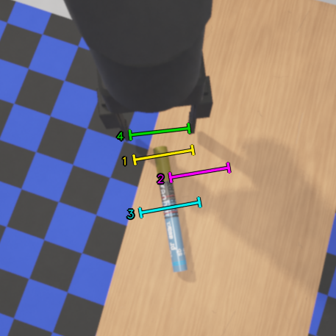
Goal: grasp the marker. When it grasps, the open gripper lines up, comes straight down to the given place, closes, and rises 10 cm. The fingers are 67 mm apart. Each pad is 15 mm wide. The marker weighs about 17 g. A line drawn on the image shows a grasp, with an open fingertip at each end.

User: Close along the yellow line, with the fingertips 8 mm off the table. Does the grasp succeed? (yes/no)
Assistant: yes
